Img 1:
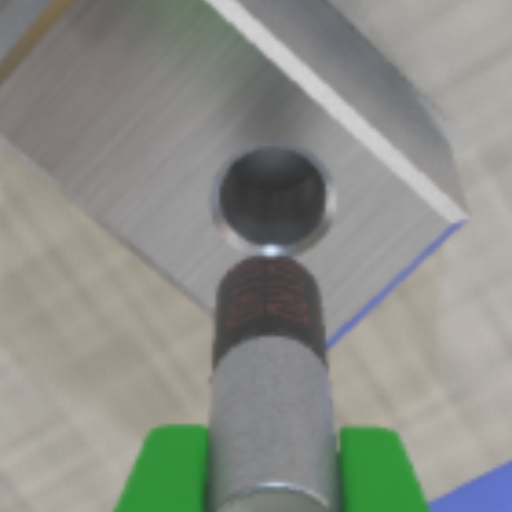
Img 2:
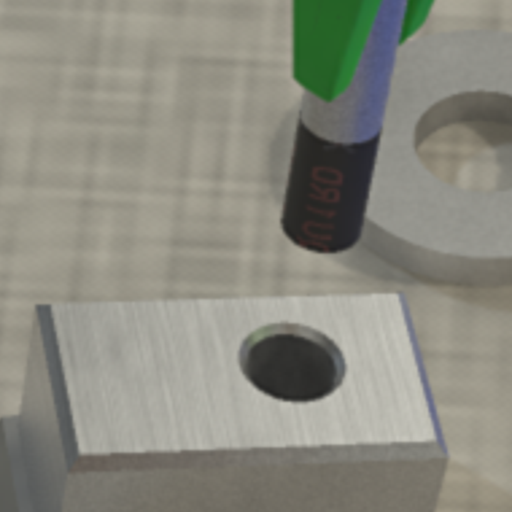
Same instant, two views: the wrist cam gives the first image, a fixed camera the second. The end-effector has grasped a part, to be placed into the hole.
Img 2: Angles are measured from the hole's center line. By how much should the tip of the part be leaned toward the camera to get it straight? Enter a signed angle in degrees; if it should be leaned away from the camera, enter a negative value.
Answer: -2°
